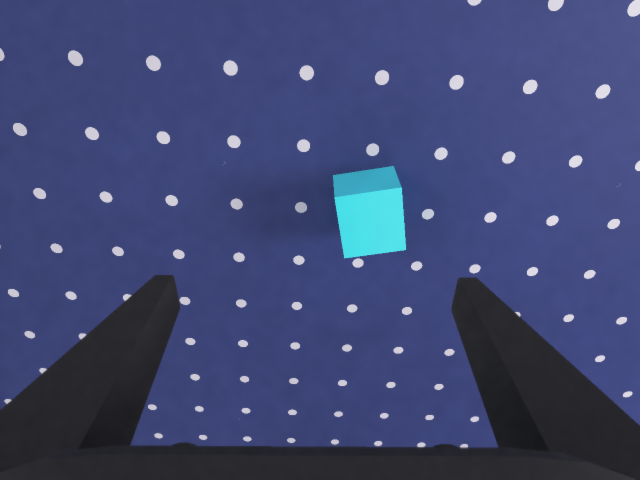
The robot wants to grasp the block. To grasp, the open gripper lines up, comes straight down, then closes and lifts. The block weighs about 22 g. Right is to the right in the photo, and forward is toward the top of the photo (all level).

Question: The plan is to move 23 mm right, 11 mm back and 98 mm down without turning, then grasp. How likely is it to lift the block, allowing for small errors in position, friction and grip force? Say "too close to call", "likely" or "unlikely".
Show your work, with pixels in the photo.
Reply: Open fingertips: [286, 180] and [445, 182]
Their height above the table: 7 mm
Way in: clear.
The fingers overlap it by 18 mm from their tips.
Width at the pads: 31 mm
Once gripped, the pads press on it about 5° from head-on.
Weight: about 22 g
Center of mass: [369, 212], 14 mm horizontally from the middle of where it's gripped
The pads can hold that.
Answer: likely

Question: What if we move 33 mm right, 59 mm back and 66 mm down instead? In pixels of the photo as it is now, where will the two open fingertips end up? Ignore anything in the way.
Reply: [307, 301] and [467, 302]

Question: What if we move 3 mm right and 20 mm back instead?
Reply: [199, 345] and [453, 346]

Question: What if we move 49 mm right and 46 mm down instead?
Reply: [347, 211] and [556, 213]

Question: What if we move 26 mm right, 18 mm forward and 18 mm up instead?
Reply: [258, 278] and [610, 281]

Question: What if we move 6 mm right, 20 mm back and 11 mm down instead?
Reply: [217, 317] and [454, 319]

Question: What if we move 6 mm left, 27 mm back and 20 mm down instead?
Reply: [188, 315] and [408, 317]
